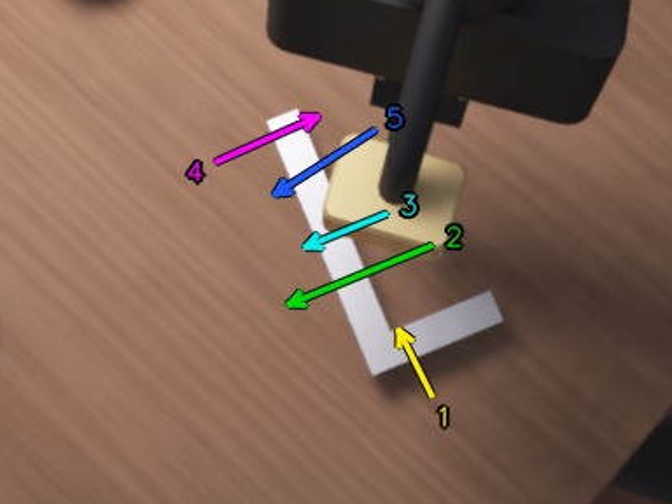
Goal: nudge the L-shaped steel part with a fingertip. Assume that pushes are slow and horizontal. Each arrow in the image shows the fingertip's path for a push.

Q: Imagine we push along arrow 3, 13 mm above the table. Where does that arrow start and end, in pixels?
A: From (386, 214) to (306, 246)

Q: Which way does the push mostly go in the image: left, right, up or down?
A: left

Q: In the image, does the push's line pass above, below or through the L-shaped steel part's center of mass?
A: Above it

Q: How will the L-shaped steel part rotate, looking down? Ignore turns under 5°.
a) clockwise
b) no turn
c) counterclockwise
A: c
